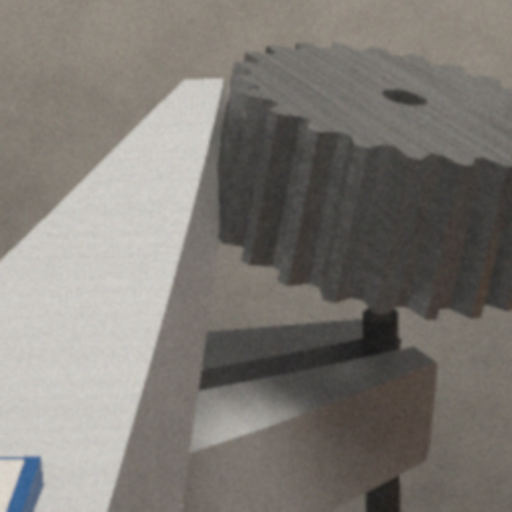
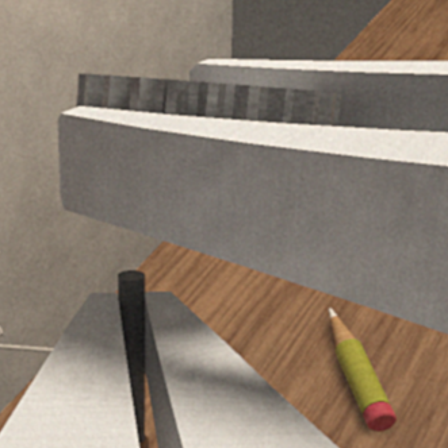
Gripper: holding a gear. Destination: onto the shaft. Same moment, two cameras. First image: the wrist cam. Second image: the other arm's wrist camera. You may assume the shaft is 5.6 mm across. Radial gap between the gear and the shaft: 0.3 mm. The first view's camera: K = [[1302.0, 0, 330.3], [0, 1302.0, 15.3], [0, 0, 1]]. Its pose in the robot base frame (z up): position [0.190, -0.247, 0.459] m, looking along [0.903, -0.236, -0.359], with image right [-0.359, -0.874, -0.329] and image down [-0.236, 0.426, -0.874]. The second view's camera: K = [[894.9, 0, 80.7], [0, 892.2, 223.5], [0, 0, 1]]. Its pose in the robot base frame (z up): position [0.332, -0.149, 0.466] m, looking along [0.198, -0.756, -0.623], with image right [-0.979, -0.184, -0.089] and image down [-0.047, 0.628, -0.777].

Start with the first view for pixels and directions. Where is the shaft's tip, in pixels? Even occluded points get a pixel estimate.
[380, 313]
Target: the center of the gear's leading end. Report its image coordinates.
[375, 235]
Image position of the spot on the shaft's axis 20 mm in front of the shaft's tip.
[378, 193]
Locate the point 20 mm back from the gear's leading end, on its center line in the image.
[403, 100]
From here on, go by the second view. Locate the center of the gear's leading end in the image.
[196, 194]
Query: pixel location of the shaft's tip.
[131, 275]
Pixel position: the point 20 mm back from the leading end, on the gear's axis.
[207, 85]
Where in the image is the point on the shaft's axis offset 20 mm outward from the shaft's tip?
[131, 181]
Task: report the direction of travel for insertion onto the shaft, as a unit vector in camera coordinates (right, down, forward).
[0.02, 0.94, 0.34]
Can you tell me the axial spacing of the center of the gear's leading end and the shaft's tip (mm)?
20 mm
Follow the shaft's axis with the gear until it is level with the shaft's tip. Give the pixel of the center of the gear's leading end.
[194, 291]
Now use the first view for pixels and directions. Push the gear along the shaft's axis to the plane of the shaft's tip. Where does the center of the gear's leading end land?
[376, 363]
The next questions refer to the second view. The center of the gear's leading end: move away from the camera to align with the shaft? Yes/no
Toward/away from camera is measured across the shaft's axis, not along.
yes
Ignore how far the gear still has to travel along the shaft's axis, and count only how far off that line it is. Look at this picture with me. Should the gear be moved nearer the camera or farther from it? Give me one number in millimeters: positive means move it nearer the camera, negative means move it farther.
-8 mm
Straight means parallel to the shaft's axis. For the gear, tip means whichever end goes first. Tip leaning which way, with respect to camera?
Toward the camera.
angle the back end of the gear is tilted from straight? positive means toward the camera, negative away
-11°
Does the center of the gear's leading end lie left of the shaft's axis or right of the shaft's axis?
right
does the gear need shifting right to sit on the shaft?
no
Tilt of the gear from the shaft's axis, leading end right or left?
left
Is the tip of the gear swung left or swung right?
It's swung left.
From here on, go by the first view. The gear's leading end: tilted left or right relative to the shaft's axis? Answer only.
left
